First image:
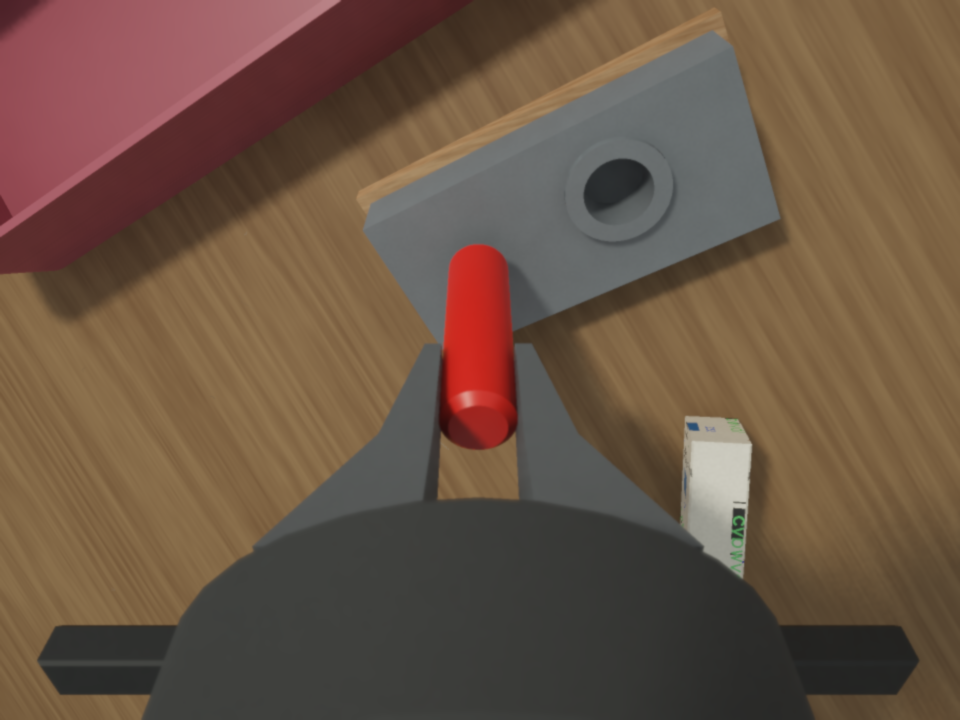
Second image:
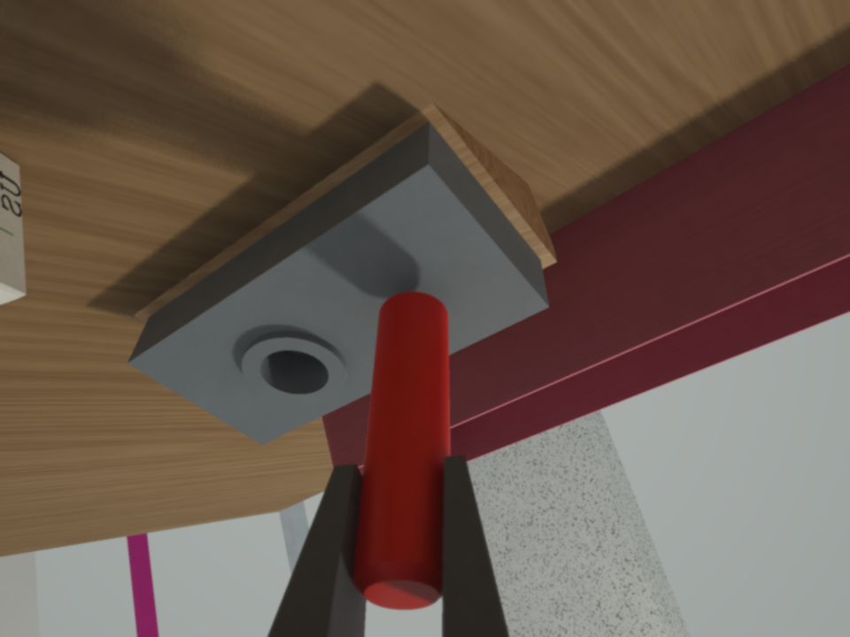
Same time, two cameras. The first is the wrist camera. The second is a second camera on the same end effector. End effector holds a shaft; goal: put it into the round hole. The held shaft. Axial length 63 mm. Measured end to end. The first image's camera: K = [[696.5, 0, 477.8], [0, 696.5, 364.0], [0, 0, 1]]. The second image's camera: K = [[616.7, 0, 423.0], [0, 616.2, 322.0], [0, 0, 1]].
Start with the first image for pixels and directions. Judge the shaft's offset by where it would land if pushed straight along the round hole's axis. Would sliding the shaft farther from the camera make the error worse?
Yes
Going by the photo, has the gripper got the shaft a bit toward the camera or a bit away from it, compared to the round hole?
A bit away from the camera, 12 mm.
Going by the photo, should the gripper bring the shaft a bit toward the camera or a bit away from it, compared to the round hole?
A bit toward the camera, 12 mm.
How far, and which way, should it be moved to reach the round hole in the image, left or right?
39 mm right
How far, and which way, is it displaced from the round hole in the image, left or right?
39 mm left
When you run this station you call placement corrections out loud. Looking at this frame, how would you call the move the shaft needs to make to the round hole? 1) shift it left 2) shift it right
2
